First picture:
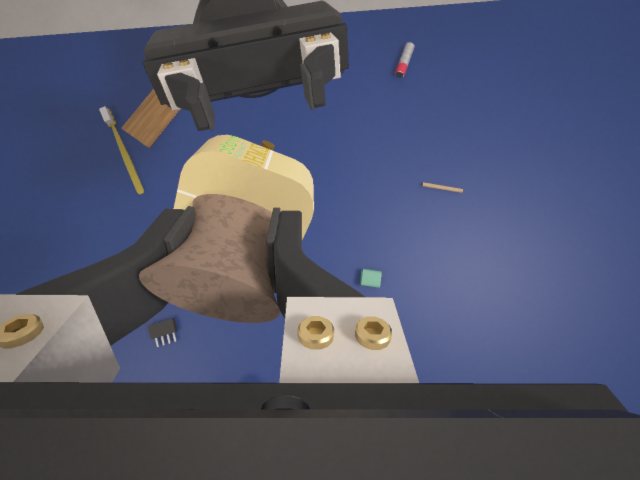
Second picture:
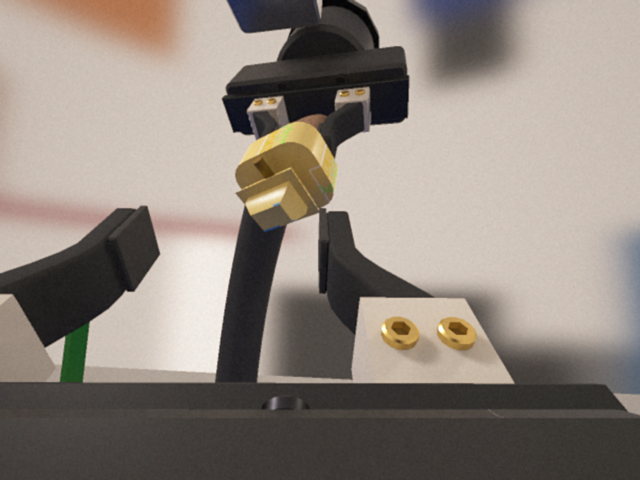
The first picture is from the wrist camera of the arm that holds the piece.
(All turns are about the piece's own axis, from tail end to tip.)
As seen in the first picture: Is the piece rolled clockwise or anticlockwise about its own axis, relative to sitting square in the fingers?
Clockwise
